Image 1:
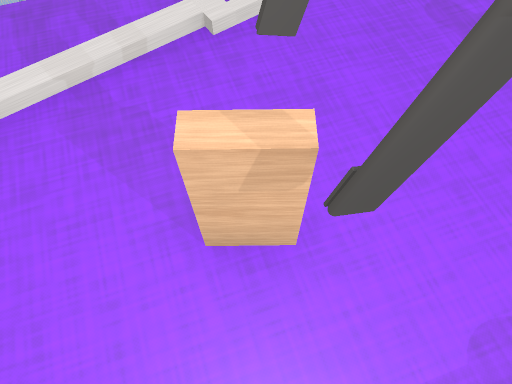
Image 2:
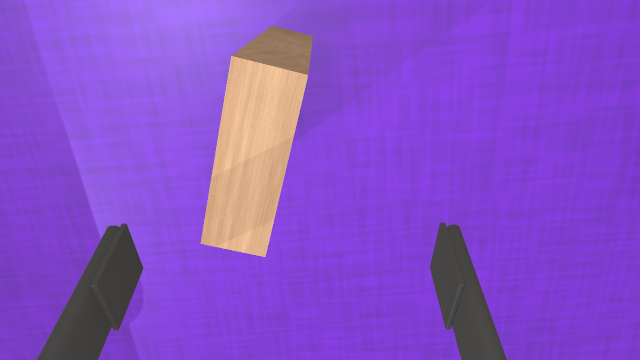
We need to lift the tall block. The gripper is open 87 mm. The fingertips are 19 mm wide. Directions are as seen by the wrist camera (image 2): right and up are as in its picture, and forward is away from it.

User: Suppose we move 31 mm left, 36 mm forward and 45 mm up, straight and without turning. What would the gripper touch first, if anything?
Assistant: Nothing

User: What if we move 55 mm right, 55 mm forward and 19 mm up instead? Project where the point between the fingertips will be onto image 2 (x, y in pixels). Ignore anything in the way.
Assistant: (428, 179)

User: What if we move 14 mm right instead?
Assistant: (331, 245)

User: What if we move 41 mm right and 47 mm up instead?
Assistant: (427, 84)

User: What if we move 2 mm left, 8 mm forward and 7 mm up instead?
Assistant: (282, 219)

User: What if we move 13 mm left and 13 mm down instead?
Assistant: (240, 289)

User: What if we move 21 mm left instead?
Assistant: (214, 245)
